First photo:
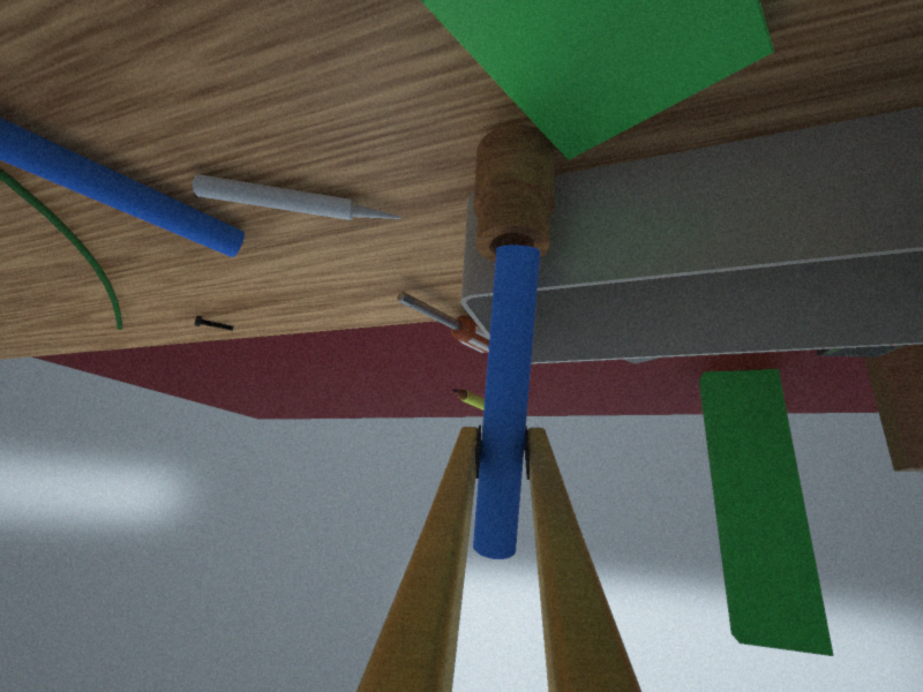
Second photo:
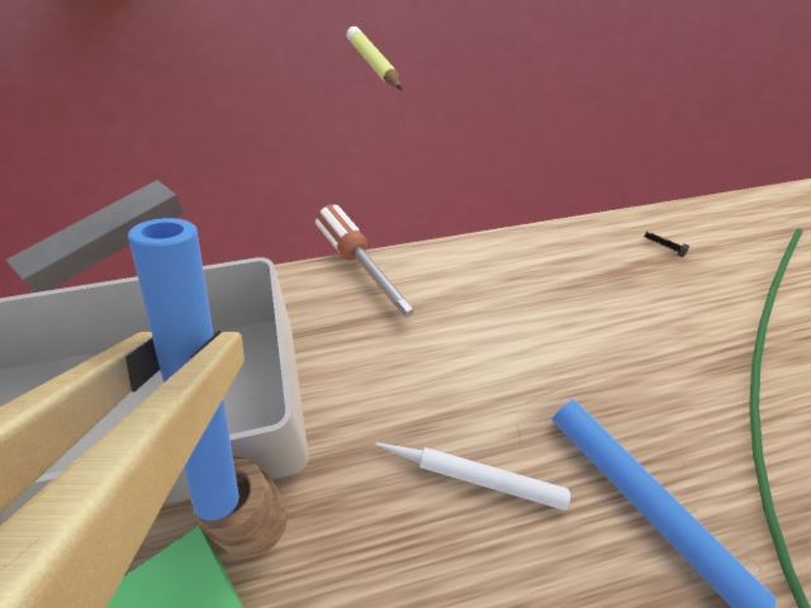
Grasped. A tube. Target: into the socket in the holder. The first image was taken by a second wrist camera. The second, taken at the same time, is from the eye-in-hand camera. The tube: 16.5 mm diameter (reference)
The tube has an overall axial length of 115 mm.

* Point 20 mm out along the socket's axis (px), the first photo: (511, 292)
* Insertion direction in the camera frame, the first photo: [0.06, -0.94, 0.34]
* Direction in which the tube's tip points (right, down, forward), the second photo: [-0.09, 0.84, 0.54]
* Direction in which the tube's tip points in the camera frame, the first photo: [0.08, -1.00, -0.01]
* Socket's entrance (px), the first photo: (512, 246)
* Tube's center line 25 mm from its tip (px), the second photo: (208, 458)
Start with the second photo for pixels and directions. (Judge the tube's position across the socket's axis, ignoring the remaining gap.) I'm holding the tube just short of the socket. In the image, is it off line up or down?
down
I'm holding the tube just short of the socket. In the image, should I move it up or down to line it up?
up
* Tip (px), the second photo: (216, 501)
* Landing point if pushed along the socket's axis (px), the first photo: (518, 239)
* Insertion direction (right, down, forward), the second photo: [-0.03, 0.60, 0.80]
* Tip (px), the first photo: (518, 250)
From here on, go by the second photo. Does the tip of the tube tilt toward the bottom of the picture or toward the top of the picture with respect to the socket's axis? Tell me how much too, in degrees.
Down, 20.3 degrees
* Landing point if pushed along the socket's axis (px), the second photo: (219, 504)
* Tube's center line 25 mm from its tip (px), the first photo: (512, 315)
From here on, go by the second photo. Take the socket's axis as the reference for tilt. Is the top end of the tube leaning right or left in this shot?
Right.
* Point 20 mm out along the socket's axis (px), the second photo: (213, 475)
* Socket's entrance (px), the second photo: (227, 491)
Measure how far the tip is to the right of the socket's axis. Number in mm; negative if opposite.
-2.1
